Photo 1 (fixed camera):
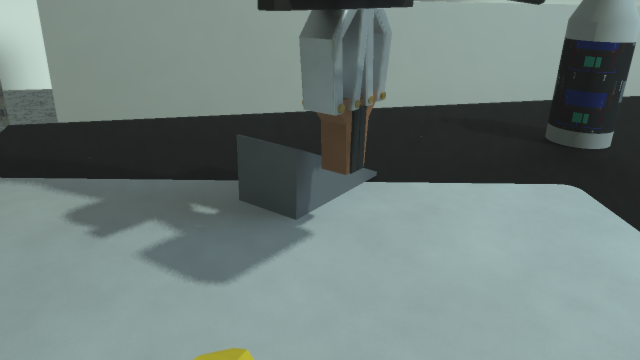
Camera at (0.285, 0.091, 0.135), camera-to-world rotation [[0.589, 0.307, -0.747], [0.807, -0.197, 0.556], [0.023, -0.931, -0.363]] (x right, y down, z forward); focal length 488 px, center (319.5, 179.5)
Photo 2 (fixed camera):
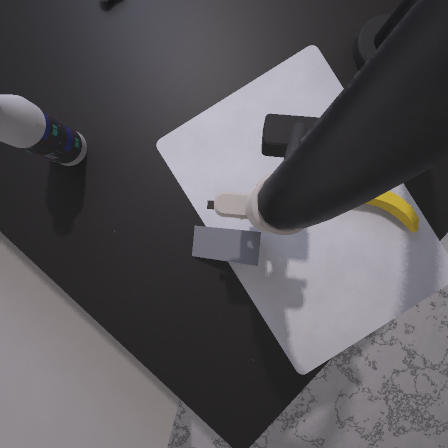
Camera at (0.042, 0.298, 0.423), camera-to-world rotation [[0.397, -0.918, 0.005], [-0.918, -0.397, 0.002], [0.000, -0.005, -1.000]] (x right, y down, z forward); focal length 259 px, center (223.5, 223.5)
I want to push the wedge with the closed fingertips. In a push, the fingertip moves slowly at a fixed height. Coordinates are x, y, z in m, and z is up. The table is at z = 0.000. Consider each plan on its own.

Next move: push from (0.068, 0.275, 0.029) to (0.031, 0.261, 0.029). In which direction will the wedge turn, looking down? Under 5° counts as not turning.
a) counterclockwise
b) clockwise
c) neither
b

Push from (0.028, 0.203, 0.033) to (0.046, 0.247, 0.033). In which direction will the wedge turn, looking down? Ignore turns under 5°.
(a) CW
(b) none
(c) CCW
c
